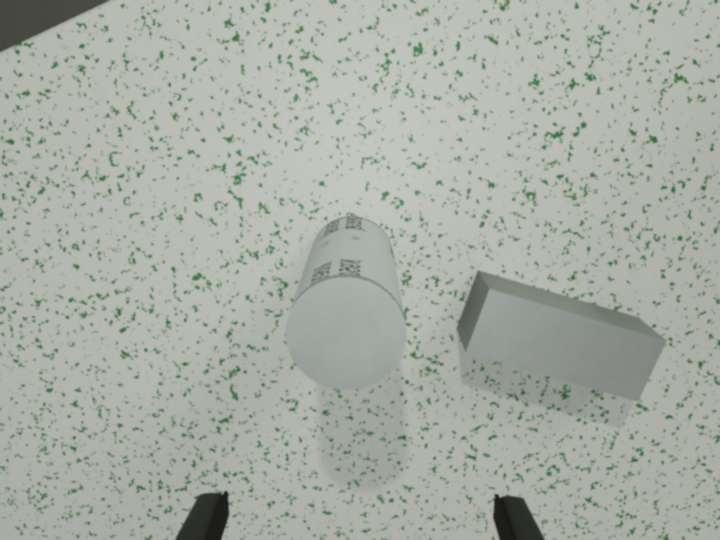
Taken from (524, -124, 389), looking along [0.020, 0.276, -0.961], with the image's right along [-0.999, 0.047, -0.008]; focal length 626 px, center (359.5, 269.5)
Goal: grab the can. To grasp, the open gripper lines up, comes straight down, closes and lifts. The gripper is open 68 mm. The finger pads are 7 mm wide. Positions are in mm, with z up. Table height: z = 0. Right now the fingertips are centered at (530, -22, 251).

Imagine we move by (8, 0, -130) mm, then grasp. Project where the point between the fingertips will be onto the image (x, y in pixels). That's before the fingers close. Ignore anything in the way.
(345, 323)

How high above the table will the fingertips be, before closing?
121 mm

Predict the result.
It's held firmly, and lifts cleanly.

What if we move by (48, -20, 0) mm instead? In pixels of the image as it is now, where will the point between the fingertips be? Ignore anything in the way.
(166, 441)

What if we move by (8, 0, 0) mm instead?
(329, 505)

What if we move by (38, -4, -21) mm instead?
(230, 449)
